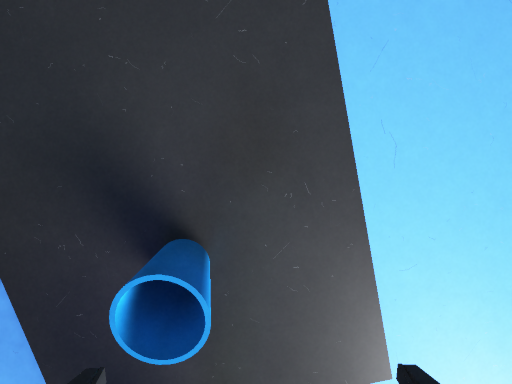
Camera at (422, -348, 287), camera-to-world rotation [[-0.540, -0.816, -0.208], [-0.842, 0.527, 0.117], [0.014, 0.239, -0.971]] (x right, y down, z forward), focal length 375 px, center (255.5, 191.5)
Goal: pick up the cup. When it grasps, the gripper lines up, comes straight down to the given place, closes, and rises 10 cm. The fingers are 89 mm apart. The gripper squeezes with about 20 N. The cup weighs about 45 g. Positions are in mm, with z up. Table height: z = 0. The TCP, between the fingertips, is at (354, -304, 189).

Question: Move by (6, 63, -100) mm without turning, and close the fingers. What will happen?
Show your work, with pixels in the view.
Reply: Open fingertips: (77, 295) and (231, 293)
Their height above the table: 89 mm
Way in: clear.
Between the pads: nothing. They close 6 mm short of it.
Answer: The fingers miss it, and close on air.

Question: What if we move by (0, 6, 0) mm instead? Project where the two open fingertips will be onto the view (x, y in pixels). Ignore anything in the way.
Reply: (91, 382) and (380, 379)

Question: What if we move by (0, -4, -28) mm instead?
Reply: (141, 316) and (377, 314)

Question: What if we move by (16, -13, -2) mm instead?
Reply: (109, 311) and (407, 308)

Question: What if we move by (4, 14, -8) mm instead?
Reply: (73, 368) and (344, 364)
